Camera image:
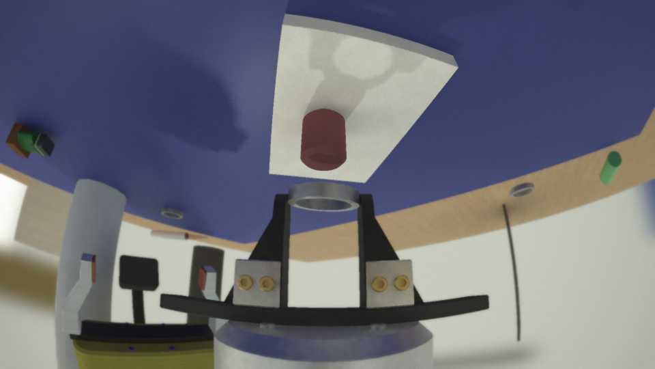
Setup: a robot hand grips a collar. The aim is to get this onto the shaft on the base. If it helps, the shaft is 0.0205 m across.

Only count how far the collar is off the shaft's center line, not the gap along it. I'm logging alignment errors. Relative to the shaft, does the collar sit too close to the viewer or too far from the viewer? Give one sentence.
It sits too close to the viewer.
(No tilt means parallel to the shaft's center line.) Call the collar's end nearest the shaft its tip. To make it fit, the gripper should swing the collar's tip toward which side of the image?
Left
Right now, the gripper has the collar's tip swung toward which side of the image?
Right
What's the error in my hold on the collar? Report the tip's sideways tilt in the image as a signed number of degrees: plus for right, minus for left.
2.8°
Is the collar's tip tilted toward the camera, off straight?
Yes.
